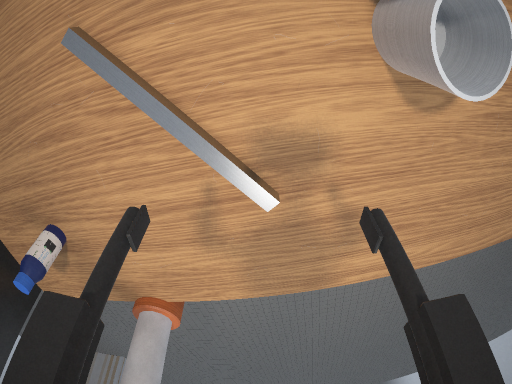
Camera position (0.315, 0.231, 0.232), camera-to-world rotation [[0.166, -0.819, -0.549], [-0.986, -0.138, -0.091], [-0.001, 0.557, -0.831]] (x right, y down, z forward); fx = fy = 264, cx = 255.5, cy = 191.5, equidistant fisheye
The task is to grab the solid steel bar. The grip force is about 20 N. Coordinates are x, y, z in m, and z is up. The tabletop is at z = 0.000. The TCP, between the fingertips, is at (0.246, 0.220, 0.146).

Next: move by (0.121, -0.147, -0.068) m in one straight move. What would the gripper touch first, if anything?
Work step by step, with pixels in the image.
Path of the gripper's tip: (254, 214) to (487, 41)
Height above the table: 0.146 m to 0.078 m
After 0.167 m, a finger hits the mug at (511, 66).
Answer: The mug
